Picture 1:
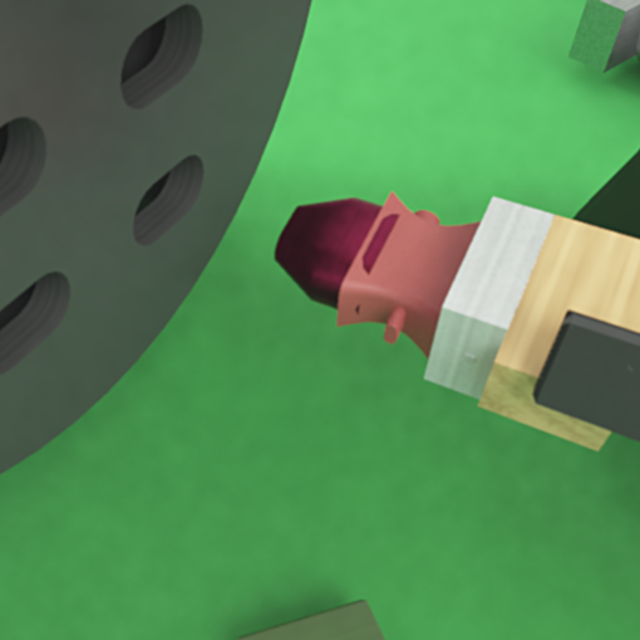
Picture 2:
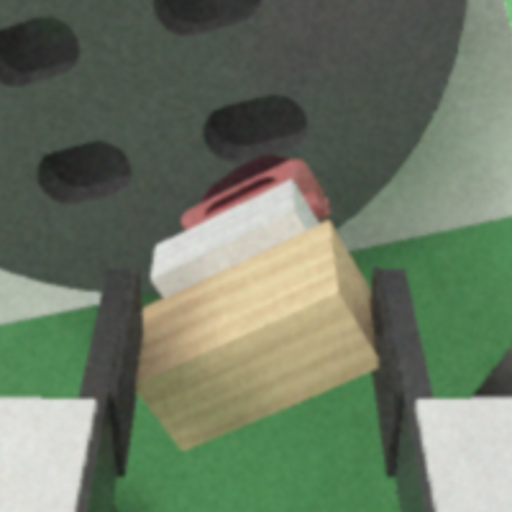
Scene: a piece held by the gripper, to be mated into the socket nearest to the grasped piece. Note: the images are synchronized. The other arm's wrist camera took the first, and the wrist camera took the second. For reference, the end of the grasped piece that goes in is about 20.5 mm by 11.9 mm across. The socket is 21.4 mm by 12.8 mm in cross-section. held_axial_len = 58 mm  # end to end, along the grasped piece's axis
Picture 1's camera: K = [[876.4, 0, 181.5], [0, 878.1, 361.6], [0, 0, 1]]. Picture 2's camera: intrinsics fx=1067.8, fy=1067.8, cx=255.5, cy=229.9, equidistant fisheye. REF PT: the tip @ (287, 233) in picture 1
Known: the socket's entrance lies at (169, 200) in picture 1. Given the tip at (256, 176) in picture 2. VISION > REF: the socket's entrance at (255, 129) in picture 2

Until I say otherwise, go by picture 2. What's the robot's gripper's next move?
Swing the piece's rear end 7.0 degrees left and 3.7 degrees farther from the camera, pivoting on its tip. Roll it 10.3 degrees clockwise, as seen from its rear end. Shift the piece 2.7 mm left and 2.7 mm farther from the camera. Then push it straight in.
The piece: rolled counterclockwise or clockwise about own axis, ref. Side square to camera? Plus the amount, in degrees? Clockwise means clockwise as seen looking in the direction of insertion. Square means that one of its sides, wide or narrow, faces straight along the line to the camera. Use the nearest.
28.9 degrees counterclockwise
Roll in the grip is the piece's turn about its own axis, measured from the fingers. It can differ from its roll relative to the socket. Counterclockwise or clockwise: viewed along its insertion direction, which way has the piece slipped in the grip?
It has slipped counterclockwise in the grip.
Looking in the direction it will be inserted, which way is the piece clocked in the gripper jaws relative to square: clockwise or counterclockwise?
Counterclockwise
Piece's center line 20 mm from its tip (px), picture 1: (397, 270)
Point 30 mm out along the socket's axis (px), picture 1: (311, 263)
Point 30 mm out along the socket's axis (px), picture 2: (231, 204)
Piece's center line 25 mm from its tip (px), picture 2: (256, 247)
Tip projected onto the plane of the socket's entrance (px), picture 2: (271, 121)
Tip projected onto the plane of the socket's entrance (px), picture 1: (181, 186)
